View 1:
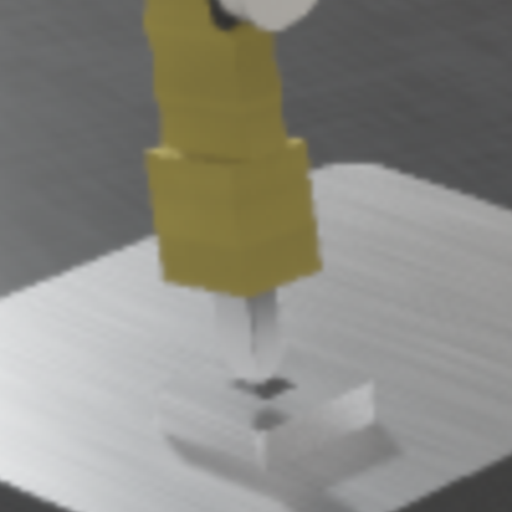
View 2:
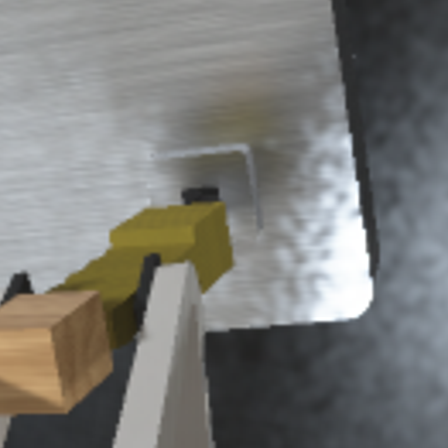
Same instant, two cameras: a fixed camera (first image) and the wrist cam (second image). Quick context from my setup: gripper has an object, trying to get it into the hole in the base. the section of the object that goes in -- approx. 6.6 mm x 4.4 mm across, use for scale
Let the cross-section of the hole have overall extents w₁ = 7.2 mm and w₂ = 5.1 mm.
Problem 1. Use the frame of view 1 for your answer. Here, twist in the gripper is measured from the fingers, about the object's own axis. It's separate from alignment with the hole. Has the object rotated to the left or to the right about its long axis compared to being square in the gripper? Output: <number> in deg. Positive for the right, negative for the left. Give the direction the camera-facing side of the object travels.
-1

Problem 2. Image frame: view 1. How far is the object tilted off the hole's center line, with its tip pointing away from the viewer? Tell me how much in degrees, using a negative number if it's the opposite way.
-8

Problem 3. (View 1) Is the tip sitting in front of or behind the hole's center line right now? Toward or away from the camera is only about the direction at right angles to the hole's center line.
in front

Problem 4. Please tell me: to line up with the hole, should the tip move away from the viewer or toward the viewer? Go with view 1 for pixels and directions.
away
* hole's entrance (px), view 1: x=262, y=384
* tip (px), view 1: x=256, y=377
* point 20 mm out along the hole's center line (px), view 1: x=247, y=229
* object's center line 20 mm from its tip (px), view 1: x=234, y=214
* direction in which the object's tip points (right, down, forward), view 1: [0.09, 0.97, 0.23]
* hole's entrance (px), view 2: x=201, y=200
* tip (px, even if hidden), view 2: x=213, y=217
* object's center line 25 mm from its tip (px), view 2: x=162, y=257
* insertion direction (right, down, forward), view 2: [0.15, -0.25, 0.96]
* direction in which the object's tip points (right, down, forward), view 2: [0.29, -0.21, 0.94]
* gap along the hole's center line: 3 mm
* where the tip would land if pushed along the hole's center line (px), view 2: x=216, y=213
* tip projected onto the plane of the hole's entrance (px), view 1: x=258, y=398

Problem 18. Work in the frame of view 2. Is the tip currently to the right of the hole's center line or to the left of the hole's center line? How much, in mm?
3 mm right

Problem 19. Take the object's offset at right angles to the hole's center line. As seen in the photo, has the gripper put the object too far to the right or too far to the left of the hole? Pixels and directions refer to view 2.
It has put it too far to the right.

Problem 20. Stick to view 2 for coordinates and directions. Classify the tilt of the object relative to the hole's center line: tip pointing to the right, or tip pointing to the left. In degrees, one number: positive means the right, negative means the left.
8

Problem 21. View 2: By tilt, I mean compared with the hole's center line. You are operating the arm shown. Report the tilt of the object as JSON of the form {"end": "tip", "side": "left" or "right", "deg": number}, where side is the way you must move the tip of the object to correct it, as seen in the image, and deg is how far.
{"end": "tip", "side": "left", "deg": 8}

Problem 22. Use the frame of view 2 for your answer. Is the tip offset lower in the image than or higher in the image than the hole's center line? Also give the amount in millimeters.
2 mm lower

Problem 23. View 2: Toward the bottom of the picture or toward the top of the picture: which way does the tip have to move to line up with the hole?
up
